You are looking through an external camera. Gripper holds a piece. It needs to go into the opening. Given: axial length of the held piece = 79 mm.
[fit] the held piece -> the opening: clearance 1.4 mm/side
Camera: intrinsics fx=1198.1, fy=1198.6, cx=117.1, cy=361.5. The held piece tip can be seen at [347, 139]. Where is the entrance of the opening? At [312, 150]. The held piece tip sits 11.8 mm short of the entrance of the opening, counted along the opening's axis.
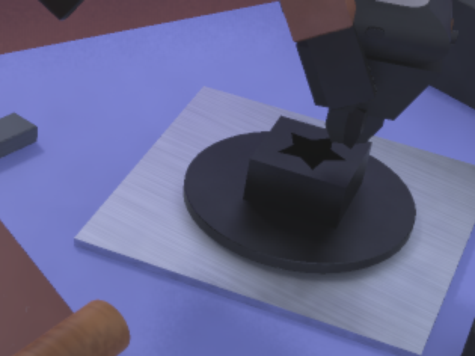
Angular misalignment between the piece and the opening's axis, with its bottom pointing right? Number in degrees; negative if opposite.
-0.6

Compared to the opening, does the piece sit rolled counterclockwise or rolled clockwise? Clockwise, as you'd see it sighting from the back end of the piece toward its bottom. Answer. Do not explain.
Counterclockwise

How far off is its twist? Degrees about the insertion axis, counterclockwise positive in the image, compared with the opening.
+11.1

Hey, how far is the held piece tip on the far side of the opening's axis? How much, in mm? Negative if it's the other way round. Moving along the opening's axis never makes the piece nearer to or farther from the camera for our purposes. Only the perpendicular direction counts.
-5.4

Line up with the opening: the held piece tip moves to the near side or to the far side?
Far side

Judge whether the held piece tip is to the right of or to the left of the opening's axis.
Right

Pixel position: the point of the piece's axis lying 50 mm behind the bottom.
[373, 31]

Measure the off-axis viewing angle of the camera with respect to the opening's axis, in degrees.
59.2°

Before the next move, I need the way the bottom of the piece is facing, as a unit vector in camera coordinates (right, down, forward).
[-0.09, 0.74, 0.67]

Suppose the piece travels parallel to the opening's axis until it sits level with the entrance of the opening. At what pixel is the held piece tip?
[341, 162]

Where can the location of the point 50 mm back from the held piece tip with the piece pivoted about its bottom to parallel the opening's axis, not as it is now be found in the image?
[372, 31]
